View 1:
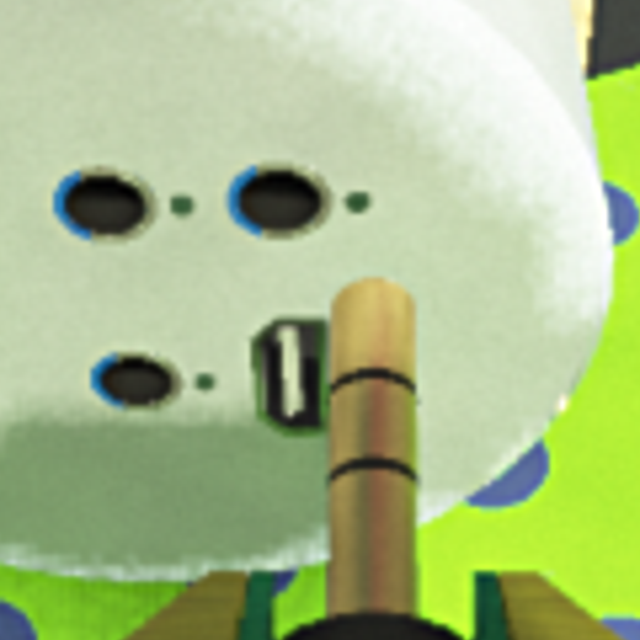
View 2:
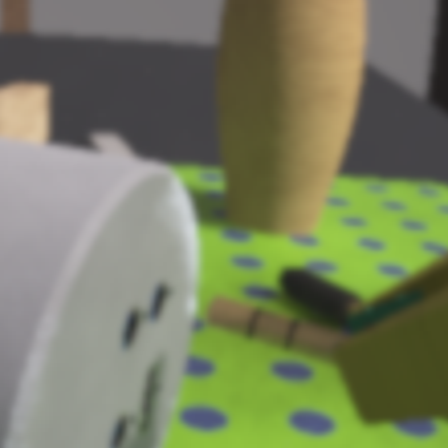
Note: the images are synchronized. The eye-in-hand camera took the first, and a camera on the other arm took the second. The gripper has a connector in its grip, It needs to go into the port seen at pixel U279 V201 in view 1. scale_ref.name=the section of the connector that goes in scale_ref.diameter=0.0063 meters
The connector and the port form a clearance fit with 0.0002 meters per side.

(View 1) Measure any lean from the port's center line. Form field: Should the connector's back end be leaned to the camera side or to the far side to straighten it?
The back end should be leaned 5.0° to the camera side.
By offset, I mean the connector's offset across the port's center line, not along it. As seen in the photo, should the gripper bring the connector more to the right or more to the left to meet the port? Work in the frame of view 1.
It should bring it more to the left.
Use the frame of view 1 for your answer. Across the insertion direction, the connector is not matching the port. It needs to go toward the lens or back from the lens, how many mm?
Toward the lens, 2.2 mm.
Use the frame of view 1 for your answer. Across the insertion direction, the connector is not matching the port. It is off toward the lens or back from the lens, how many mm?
Back from the lens, 2.2 mm.
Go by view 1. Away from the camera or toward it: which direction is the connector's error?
Away from the camera.
